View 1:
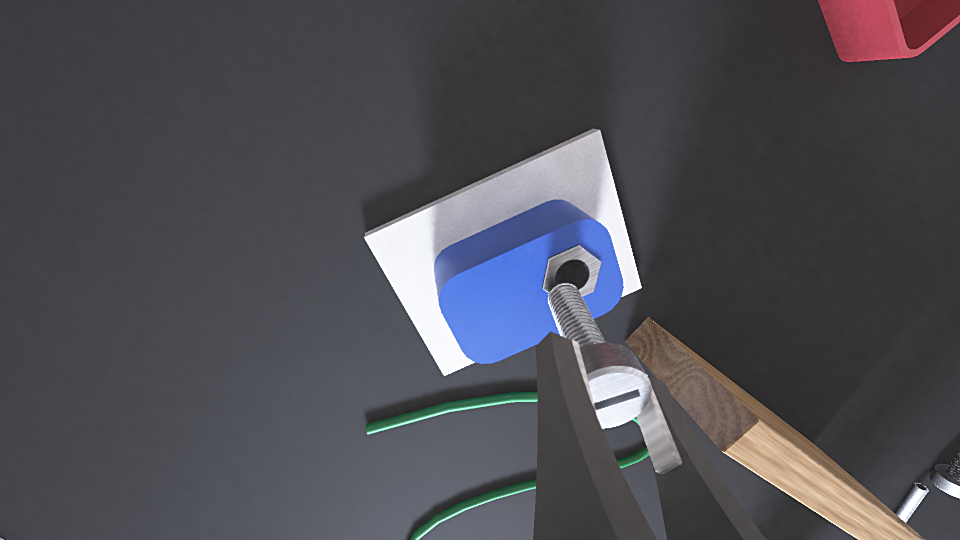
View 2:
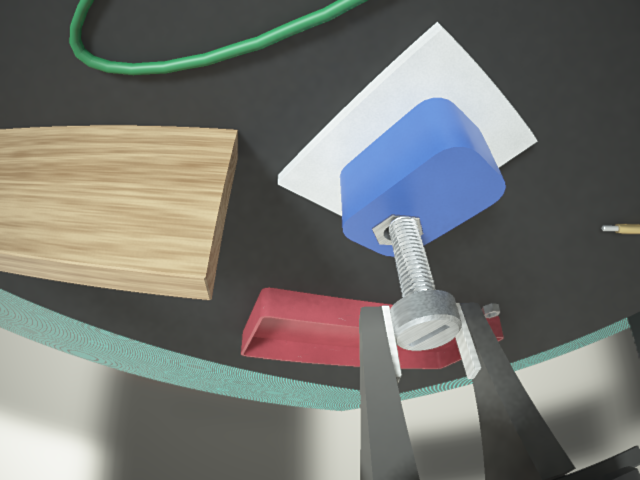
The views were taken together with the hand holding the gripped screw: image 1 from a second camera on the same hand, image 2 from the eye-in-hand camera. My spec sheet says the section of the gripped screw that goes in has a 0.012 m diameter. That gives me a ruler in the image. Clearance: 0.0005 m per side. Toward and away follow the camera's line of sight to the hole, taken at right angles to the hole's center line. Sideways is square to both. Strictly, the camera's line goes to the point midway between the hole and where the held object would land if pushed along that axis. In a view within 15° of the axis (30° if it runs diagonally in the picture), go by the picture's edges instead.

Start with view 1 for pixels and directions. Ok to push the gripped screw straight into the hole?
No. Tilt the gripped screw's tail end 8 degrees right and 2 degrees to the near side, pivoting on its leading end. Move the gripped screw 7.1 mm right and 2.6 mm to the near side. Then guide it straight in.
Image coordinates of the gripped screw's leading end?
(563, 296)
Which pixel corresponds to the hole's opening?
(572, 276)
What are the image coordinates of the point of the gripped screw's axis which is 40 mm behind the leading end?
(598, 375)
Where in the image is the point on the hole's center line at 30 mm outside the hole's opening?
(609, 316)
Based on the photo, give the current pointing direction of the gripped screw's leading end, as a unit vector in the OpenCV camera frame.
[-0.07, -0.51, 0.86]
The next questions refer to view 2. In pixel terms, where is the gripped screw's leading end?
(402, 226)
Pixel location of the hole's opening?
(398, 232)
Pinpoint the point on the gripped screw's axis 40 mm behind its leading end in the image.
(422, 311)
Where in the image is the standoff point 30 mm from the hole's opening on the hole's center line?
(408, 296)
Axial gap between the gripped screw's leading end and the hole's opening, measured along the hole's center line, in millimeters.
2.4 mm
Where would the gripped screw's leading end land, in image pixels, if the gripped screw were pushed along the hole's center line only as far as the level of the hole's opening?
(401, 221)
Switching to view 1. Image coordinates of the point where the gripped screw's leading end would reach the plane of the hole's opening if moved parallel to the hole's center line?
(560, 293)
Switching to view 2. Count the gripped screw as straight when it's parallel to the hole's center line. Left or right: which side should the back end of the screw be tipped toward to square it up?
Left
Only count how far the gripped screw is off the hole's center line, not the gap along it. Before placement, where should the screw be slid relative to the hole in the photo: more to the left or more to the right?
It should be slid more to the left.
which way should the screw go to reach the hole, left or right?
left
